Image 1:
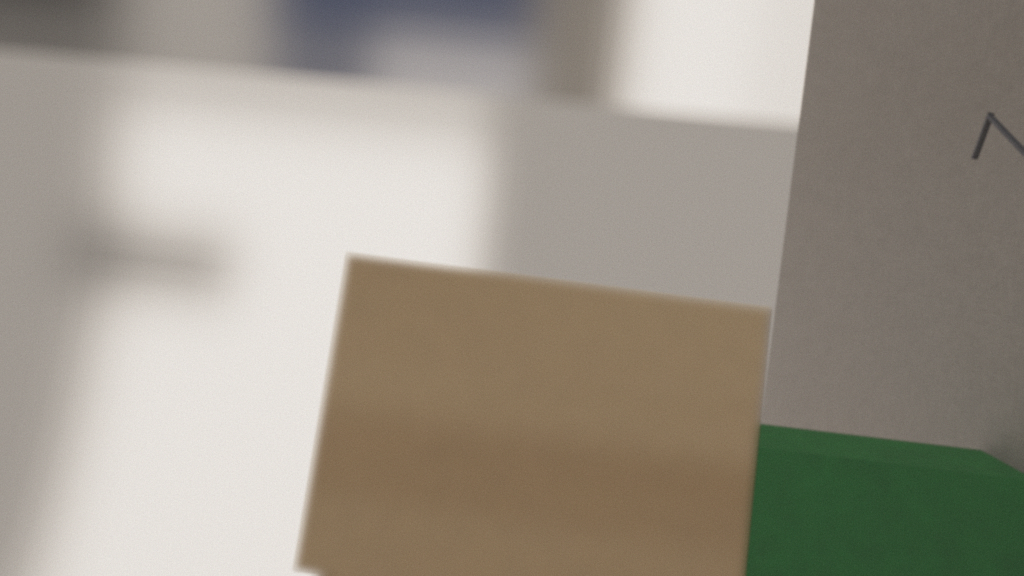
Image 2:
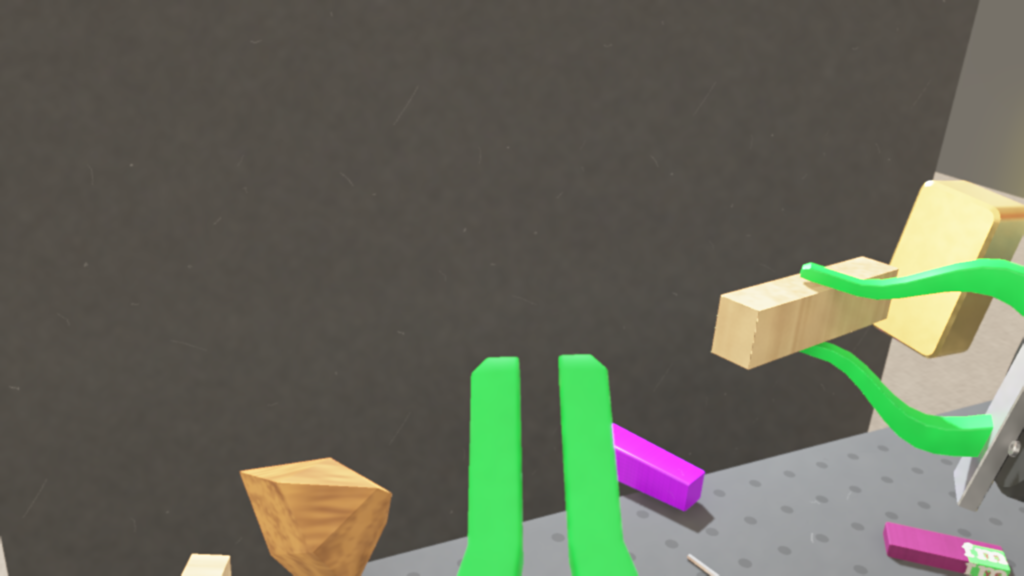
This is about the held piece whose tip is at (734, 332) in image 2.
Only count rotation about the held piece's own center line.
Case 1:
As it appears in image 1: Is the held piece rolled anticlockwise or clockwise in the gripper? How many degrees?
9.7° clockwise
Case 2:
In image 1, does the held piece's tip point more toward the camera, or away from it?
away
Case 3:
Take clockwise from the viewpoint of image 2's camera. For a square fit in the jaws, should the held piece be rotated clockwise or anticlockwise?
clockwise
